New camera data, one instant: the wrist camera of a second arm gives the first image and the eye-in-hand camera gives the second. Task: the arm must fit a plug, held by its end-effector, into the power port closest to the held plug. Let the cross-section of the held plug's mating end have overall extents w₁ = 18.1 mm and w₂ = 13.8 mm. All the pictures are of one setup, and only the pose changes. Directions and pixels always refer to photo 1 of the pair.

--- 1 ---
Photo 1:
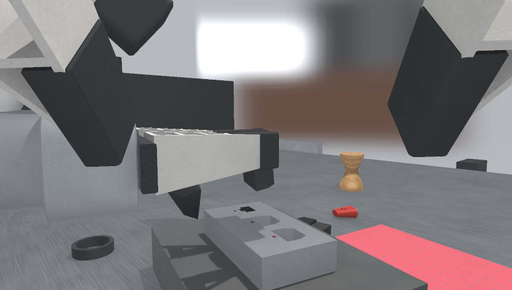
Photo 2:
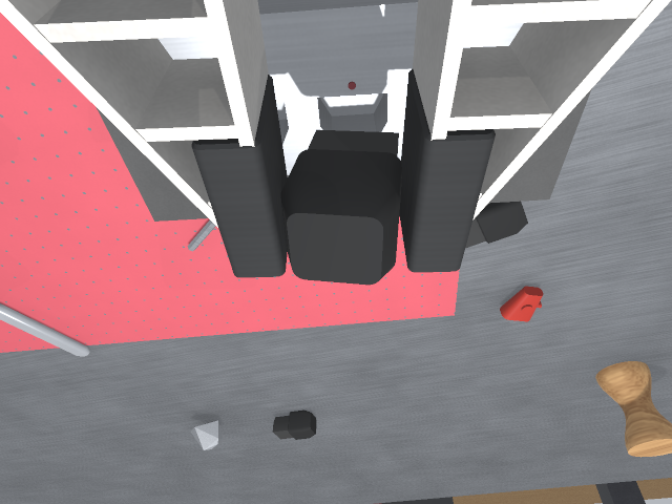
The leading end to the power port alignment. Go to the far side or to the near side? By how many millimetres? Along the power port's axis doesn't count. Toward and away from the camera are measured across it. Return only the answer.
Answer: 1.9 mm to the far side

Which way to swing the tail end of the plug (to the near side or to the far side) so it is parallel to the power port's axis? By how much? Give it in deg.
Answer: 12° to the far side
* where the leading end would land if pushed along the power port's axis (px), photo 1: [260, 220]
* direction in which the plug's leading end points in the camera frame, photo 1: [0.09, 0.95, 0.30]

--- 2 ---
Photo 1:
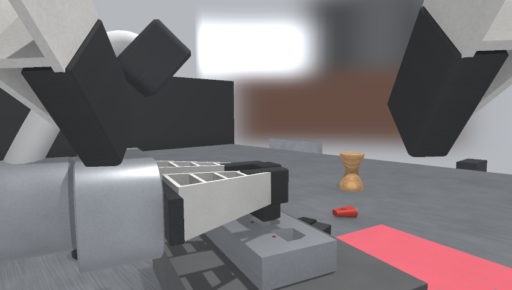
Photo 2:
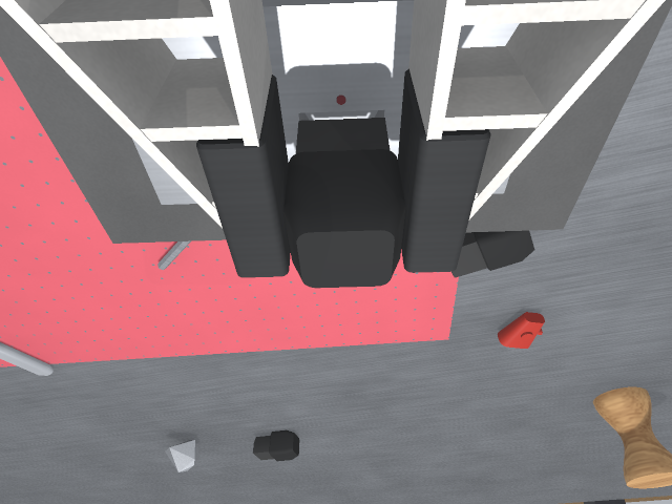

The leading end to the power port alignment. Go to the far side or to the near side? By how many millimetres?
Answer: 0.0 mm

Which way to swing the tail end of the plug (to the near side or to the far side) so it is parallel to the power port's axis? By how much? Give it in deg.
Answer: 0°
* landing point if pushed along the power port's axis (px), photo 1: [266, 220]
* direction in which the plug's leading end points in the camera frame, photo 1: [0.01, 1.00, 0.10]

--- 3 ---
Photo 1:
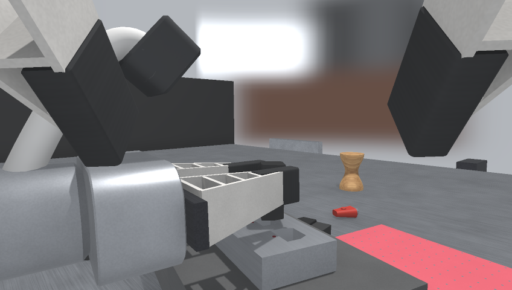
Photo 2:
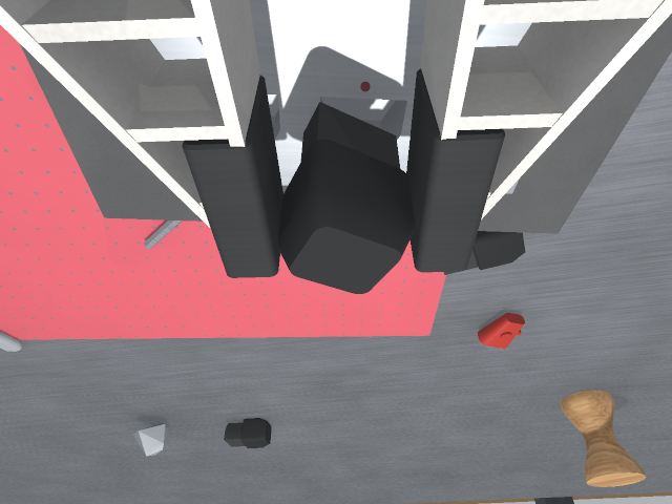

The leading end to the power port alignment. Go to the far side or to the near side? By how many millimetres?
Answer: 2.3 mm to the far side

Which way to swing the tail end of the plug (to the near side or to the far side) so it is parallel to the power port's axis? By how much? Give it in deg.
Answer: 0°
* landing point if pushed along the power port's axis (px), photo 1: [271, 221]
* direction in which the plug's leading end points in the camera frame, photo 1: [-0.02, 1.00, 0.09]

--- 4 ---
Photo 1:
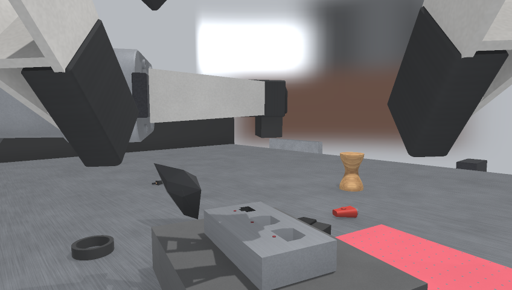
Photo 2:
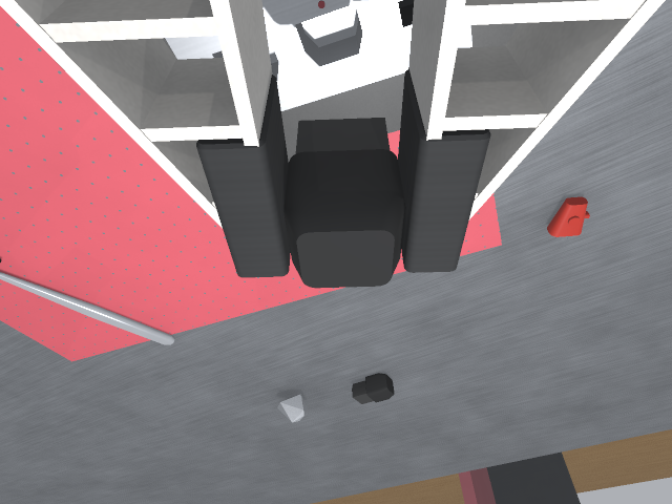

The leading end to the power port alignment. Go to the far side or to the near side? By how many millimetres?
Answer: 0.9 mm to the near side

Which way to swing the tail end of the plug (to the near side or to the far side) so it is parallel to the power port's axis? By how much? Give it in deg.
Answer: 2° to the far side
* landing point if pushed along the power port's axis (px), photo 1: [268, 219]
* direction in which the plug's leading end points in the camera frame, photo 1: [-0.01, 0.99, 0.13]
